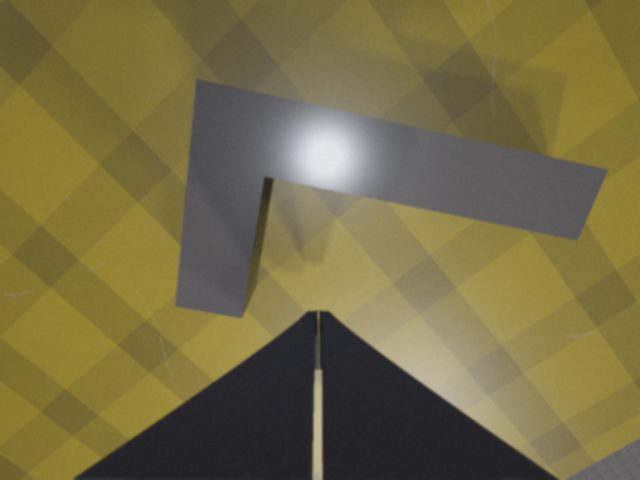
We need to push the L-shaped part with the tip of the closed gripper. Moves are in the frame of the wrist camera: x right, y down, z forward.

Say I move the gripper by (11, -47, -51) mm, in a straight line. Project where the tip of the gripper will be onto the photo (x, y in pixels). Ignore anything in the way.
(375, 143)

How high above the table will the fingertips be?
55 mm

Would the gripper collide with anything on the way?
No

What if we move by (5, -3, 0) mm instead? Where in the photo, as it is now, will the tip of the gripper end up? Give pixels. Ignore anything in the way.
(331, 316)

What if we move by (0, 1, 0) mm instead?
(318, 329)

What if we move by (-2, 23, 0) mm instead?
(313, 391)

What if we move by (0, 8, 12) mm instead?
(318, 339)
